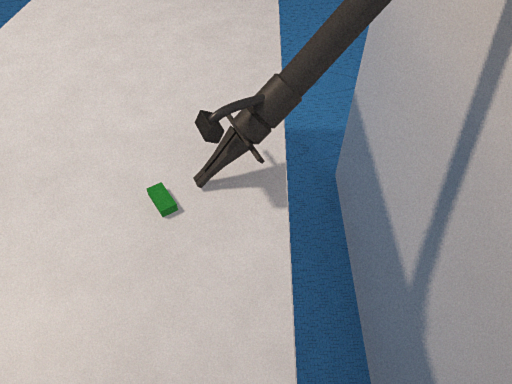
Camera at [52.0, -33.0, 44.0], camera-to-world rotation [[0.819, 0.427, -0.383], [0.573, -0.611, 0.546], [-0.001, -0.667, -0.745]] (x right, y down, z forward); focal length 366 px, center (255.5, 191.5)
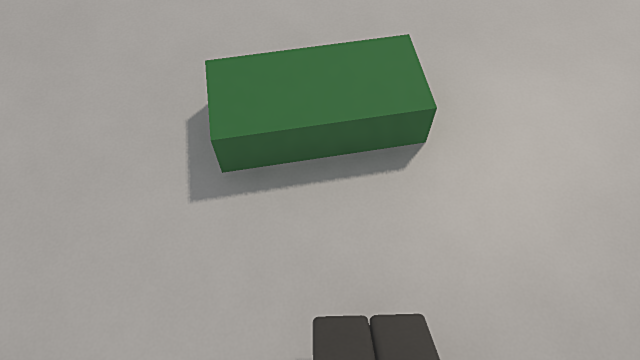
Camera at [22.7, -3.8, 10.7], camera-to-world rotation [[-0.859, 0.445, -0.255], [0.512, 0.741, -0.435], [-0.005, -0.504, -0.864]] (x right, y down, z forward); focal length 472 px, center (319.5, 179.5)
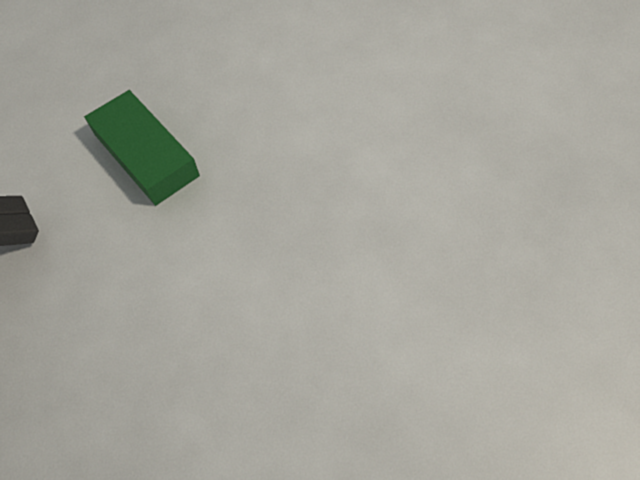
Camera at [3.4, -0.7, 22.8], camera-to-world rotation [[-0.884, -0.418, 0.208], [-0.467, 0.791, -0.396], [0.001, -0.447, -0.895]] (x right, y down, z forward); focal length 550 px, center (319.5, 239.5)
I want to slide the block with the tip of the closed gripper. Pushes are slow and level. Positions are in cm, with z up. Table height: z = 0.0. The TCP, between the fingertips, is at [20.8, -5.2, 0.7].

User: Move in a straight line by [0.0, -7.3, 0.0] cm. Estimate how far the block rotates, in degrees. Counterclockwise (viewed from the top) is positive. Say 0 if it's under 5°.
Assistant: -38

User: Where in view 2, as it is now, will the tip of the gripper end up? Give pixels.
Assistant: [220, 96]

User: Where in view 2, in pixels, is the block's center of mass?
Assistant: [317, 102]

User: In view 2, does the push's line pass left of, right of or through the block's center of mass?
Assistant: Left of it
